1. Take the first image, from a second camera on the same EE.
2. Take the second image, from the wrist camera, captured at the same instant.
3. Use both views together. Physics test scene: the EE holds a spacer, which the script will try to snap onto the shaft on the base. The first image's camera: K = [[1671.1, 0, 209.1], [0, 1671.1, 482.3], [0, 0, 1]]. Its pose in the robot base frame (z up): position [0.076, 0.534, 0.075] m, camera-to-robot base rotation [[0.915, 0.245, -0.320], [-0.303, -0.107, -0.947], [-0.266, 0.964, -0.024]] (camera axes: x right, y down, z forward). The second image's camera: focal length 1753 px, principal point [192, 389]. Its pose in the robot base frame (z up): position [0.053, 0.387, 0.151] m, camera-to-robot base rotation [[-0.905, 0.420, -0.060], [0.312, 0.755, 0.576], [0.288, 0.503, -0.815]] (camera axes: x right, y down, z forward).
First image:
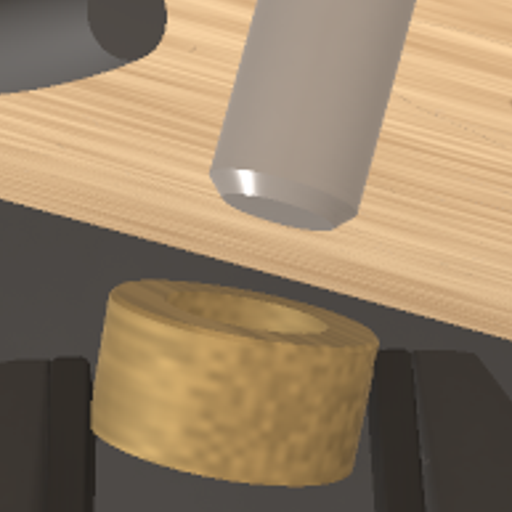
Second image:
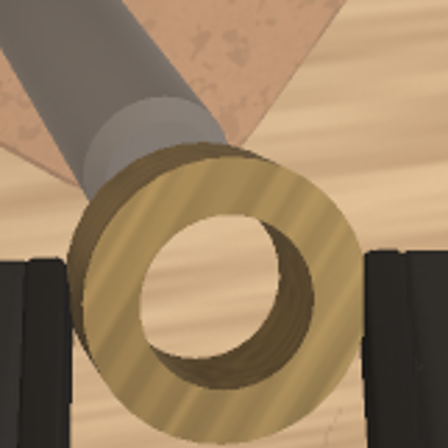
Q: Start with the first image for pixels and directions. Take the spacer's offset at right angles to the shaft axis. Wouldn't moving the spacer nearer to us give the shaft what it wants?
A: No

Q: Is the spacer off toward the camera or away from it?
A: toward

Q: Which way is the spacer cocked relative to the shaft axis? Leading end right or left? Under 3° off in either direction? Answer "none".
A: Left

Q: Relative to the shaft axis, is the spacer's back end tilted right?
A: Yes

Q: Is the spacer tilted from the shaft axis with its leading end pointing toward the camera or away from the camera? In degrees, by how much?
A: 17° toward

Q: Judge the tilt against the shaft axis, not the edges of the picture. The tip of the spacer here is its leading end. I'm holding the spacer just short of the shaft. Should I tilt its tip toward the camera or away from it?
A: Away from the camera.

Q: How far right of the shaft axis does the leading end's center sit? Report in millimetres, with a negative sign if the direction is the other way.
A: 0

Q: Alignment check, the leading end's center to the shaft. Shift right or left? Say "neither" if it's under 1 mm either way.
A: neither

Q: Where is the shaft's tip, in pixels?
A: [277, 212]

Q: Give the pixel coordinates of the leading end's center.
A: [245, 311]

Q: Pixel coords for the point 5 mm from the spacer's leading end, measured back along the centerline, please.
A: [230, 393]

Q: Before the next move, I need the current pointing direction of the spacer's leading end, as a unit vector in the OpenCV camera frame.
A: [0.18, -0.94, -0.28]

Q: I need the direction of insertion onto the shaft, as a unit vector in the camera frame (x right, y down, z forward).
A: [0.27, -0.96, 0.02]

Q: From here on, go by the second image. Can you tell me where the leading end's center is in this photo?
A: [198, 277]

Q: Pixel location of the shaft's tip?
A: [162, 175]

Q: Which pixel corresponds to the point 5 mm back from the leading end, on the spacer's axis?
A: [216, 293]

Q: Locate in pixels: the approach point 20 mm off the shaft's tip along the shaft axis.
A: [267, 330]

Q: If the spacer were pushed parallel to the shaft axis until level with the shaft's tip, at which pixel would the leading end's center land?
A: [167, 228]

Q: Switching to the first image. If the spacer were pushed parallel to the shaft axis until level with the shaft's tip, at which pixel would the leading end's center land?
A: [276, 200]

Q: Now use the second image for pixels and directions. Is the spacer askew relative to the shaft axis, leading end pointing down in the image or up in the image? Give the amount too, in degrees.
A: 17° down

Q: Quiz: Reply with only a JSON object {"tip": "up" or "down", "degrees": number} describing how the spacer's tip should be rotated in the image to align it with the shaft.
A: {"tip": "up", "degrees": 17}
